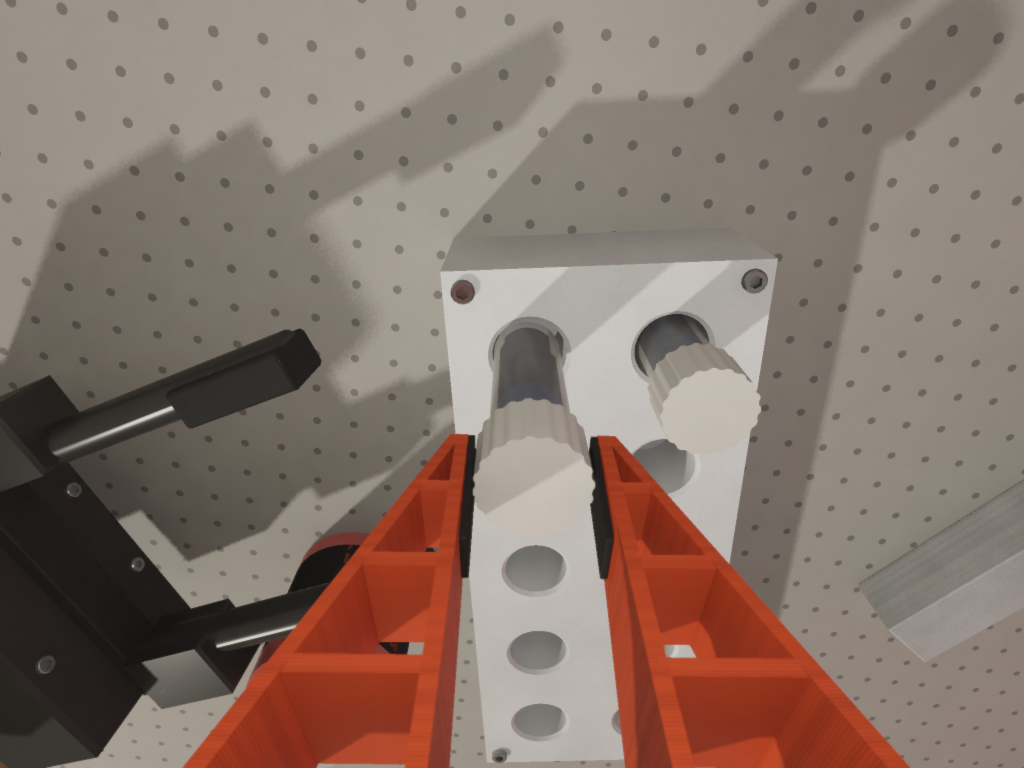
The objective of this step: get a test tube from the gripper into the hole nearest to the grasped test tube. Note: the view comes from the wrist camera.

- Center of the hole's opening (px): (529, 356)
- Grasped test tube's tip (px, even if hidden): (526, 351)
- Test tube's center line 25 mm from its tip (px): (528, 392)
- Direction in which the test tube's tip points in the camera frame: [0.00, -0.45, 0.89]
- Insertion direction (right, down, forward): [0.00, -0.44, 0.90]
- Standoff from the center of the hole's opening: 0 mm
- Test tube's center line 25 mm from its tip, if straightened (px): (528, 392)
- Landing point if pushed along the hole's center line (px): (526, 350)
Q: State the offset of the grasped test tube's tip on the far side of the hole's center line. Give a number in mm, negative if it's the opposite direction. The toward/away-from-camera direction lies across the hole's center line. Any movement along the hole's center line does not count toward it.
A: -2
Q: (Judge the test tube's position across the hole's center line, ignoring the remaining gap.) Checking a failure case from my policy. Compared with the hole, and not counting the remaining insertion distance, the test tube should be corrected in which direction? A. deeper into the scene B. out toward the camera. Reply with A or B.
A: A
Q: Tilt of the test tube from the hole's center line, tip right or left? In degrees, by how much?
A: 0°
